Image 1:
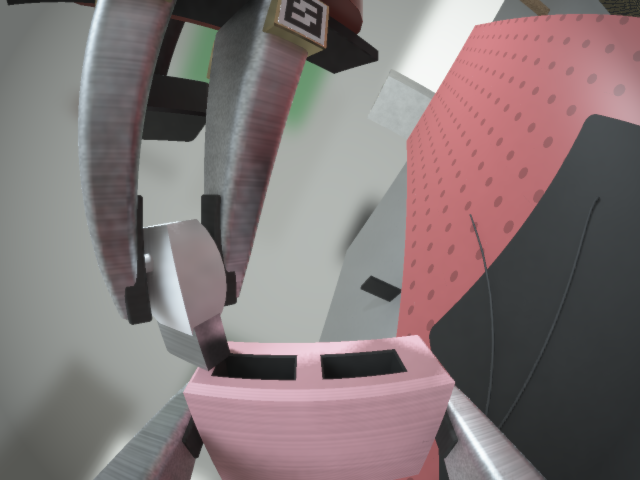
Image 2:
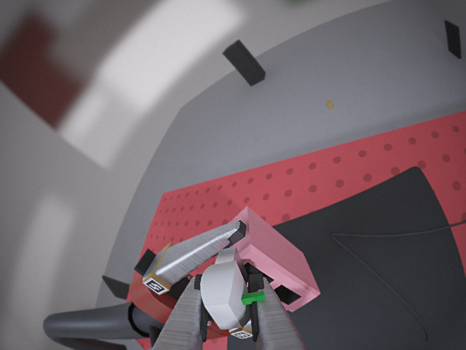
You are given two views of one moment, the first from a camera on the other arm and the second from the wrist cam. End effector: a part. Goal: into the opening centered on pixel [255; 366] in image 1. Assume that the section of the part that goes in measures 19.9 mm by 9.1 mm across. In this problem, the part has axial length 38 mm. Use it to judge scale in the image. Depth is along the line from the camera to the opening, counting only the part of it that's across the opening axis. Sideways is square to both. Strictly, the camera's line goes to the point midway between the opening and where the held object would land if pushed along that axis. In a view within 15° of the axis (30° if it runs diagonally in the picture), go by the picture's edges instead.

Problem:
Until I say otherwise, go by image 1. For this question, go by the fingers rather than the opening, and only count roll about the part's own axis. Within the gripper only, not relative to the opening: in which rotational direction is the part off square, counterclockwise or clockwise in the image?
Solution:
Counterclockwise
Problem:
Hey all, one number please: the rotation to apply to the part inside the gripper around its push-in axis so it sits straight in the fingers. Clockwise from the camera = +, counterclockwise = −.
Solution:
19.5°
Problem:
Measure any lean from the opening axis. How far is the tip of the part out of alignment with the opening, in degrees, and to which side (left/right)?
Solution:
5.3 degrees, right
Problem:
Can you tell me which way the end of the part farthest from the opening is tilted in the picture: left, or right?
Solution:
Left
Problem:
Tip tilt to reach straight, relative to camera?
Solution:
2.5° away from the camera.
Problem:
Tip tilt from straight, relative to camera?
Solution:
2.5° toward the camera.
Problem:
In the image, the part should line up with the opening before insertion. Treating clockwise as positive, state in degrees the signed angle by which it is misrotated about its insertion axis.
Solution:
+27.9°
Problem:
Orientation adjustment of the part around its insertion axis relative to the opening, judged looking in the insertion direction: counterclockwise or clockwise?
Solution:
counterclockwise
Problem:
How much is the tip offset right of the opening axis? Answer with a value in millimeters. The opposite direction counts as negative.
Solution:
-15.8
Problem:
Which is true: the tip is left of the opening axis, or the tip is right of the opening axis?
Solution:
Left
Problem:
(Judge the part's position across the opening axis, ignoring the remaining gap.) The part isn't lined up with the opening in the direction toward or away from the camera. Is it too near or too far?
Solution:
Too far
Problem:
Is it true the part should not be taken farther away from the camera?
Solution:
Yes
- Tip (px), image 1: (197, 354)
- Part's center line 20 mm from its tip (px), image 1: (178, 290)
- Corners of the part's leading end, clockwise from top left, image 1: (169, 352), (189, 341), (229, 355), (208, 371)
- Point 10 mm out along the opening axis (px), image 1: (251, 335)
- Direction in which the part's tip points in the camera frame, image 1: [0.11, 0.98, 0.16]
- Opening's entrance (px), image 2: (254, 277)
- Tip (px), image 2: (233, 262)
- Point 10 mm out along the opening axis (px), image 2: (255, 289)
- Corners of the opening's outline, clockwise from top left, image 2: (234, 273), (247, 263), (273, 280), (260, 288)
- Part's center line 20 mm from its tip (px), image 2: (229, 287)
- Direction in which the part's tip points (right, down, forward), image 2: [0.10, -0.19, 0.98]
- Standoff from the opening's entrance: 1.4 mm
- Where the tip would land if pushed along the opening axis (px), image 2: (233, 260)
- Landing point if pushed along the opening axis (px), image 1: (198, 358)
